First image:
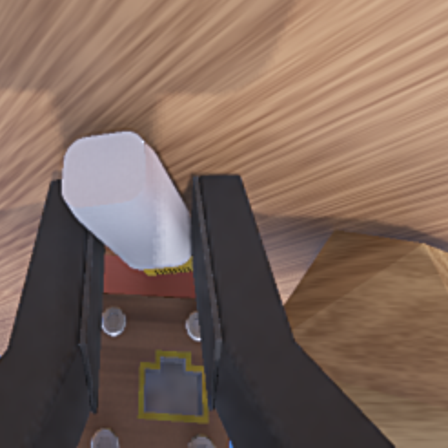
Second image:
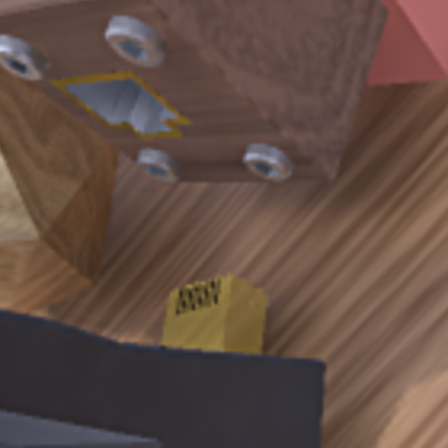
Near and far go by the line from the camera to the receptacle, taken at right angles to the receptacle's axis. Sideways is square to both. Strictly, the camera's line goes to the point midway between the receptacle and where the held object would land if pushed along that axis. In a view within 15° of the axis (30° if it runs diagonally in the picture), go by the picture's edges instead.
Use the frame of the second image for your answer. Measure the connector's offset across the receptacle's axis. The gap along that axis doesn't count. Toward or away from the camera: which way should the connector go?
Toward the camera
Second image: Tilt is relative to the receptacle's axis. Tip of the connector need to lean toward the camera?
Yes
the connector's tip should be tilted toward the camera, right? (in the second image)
yes
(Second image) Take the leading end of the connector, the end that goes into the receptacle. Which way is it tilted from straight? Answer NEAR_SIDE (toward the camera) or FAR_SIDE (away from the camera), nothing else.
FAR_SIDE
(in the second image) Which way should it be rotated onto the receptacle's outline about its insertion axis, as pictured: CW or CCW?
CW
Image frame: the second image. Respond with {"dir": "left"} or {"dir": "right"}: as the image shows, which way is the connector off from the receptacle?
{"dir": "right"}
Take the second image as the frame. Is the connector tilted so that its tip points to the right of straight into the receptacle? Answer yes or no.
no
